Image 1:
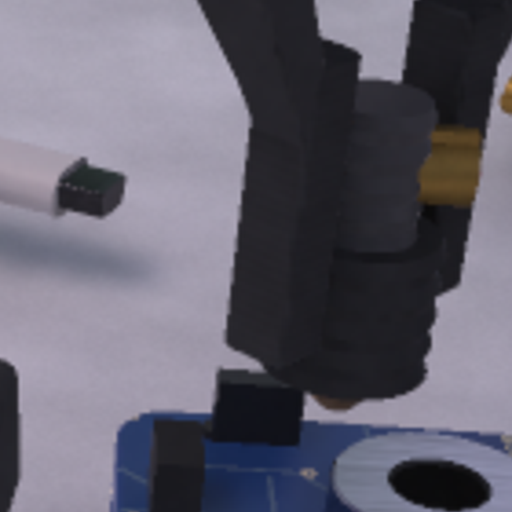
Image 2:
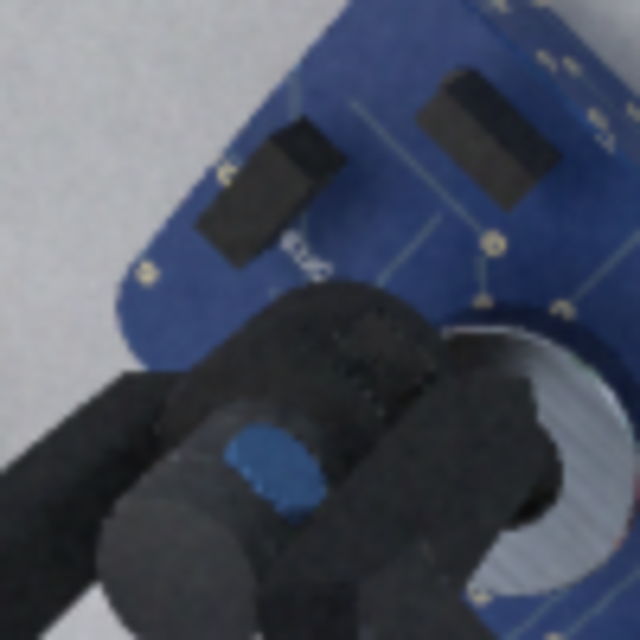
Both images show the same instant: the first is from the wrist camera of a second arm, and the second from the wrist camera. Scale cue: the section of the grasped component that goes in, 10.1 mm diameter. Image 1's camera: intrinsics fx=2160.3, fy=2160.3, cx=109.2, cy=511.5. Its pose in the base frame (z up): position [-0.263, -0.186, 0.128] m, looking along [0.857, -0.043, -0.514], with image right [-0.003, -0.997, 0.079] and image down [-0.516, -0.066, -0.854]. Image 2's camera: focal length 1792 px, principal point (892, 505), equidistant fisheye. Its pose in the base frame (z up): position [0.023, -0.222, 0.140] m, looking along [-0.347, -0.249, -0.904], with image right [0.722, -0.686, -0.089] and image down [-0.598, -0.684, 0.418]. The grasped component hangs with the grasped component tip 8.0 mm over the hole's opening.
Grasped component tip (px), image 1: (335, 402)
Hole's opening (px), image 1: (439, 484)
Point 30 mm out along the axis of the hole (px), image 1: (484, 241)
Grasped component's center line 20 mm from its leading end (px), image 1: (359, 239)
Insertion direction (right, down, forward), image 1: [-0.08, 0.85, 0.51]
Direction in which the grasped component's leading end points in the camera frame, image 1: [-0.08, 0.85, 0.51]
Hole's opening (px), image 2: (495, 467)
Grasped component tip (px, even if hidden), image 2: (373, 373)
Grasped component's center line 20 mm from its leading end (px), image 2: (274, 476)
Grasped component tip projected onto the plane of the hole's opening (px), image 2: (407, 339)
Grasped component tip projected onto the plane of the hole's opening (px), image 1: (325, 464)
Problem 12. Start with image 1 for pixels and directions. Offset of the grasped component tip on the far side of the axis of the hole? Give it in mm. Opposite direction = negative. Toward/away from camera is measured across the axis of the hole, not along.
0
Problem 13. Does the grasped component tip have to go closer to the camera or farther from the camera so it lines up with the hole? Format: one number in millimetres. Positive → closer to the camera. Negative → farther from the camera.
0
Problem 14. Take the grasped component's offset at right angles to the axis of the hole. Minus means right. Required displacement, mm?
-13 mm
